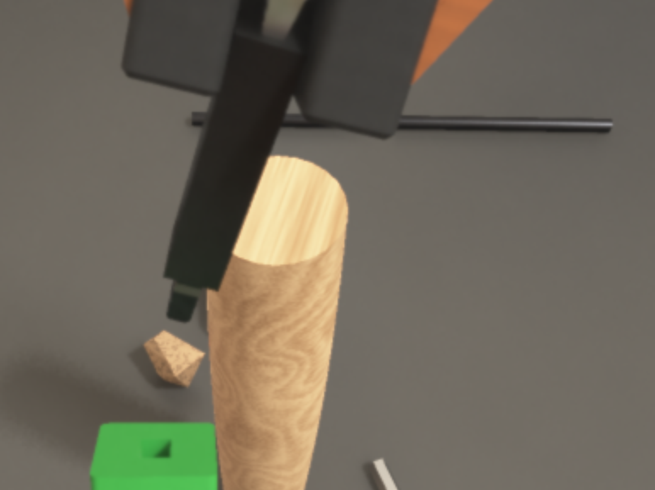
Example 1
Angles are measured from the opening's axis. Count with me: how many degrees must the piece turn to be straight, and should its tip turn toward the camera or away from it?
36 degrees, toward the camera.

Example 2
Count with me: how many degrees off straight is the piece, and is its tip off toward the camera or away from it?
36 degrees, away from the camera.

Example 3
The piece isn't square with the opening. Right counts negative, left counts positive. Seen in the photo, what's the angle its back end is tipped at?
-12°

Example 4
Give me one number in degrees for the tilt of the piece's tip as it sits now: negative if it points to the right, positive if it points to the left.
+12°

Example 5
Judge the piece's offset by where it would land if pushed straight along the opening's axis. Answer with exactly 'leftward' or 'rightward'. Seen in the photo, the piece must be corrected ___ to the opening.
leftward

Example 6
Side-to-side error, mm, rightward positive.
3 mm

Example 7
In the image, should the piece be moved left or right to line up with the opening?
Left

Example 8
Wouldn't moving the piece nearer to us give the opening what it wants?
Yes

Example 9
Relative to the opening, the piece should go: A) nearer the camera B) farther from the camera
A

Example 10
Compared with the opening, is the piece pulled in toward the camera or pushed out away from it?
Pushed out
